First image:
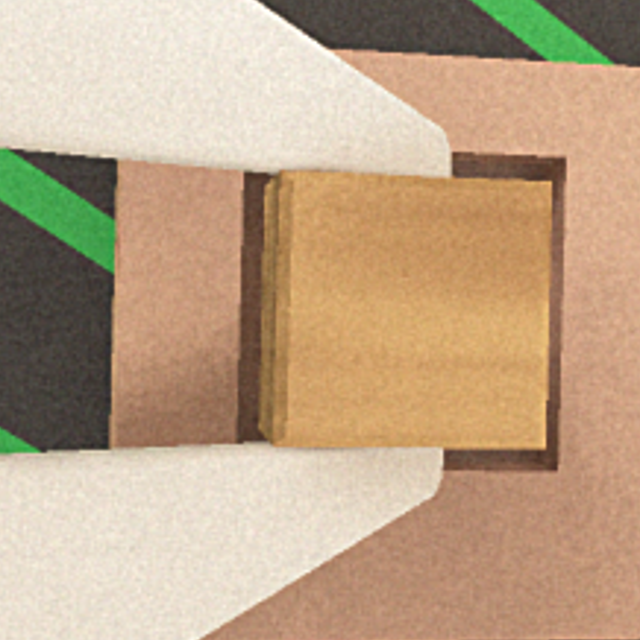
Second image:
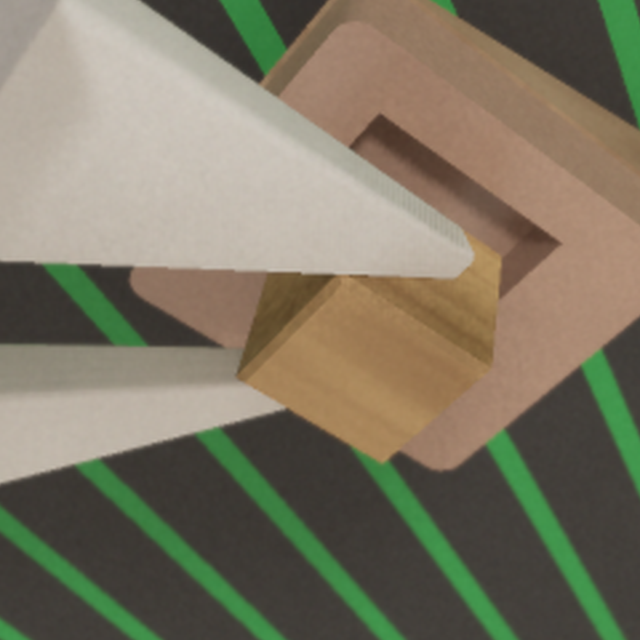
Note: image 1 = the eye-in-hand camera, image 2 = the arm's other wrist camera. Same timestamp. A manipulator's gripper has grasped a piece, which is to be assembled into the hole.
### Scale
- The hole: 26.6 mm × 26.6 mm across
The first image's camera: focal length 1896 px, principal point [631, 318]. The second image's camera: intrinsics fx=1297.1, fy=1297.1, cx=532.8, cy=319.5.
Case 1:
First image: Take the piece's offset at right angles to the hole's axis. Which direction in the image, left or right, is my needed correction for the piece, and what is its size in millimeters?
Right, 2.1 mm
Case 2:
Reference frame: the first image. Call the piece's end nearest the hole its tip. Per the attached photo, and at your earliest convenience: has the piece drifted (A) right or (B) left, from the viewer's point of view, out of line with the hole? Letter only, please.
B
